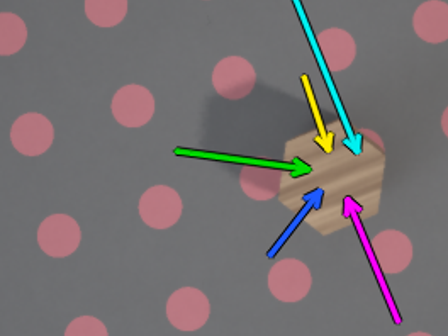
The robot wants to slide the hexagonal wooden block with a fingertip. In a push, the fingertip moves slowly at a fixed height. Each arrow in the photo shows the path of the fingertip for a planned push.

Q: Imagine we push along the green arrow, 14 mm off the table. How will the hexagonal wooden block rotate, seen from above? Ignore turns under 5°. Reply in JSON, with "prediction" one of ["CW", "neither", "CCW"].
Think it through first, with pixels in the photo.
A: The push goes from [177, 151] to [307, 169].
In the photo, it goes mostly right.
The center of mass is at [334, 171].
The push's line passes through the center of mass.
Pushing right, through the center of mass, slides it with almost no turn.
Answer: {"prediction": "neither"}
